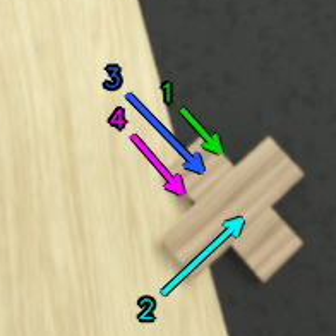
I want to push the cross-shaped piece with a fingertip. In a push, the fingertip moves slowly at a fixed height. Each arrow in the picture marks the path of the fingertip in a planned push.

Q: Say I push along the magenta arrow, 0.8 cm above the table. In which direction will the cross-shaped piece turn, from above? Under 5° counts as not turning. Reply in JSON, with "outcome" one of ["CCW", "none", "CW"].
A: {"outcome": "CCW"}
